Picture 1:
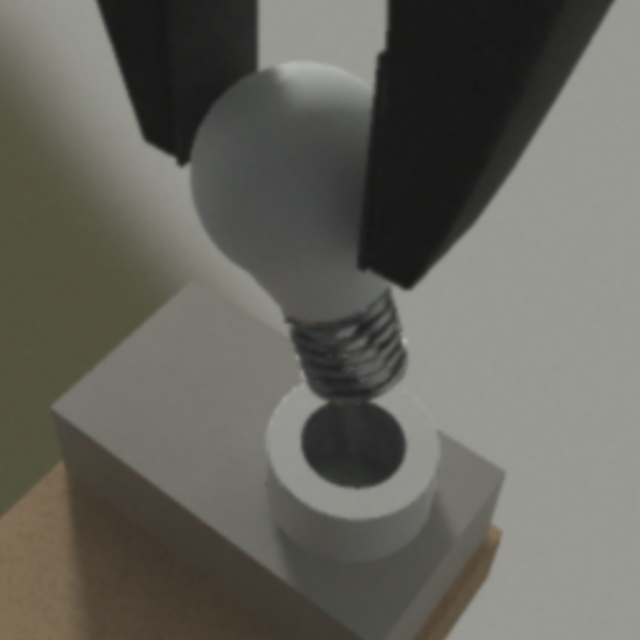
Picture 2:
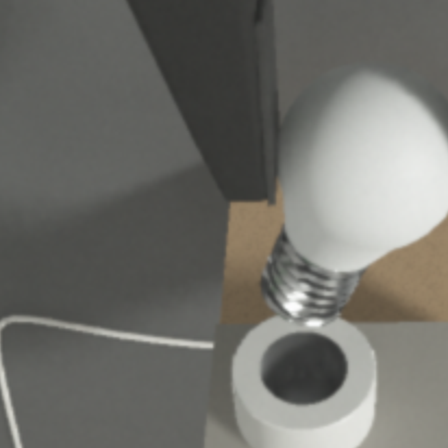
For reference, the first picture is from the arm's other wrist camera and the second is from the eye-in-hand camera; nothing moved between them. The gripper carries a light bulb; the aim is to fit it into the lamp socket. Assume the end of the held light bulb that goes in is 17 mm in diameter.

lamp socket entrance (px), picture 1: (353, 442)
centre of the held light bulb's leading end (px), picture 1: (356, 368)
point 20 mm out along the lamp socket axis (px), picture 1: (361, 371)
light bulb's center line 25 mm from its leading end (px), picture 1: (319, 239)
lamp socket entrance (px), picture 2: (303, 367)
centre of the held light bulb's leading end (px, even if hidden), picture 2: (301, 292)
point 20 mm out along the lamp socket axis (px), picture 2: (301, 305)
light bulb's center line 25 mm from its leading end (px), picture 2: (347, 202)
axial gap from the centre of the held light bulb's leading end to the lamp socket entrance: 22.1 mm
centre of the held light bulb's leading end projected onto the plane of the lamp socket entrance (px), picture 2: (303, 361)
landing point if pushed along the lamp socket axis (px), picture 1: (348, 447)

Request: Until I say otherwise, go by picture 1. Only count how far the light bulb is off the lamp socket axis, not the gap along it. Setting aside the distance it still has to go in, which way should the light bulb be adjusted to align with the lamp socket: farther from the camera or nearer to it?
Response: Farther

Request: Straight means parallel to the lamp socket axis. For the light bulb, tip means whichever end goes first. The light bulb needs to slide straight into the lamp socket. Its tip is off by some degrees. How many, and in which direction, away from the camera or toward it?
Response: 10 degrees, toward the camera.

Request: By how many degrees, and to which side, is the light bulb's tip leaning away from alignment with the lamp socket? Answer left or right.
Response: 17 degrees, right

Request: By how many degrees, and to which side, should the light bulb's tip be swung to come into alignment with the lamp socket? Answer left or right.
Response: 17 degrees, left
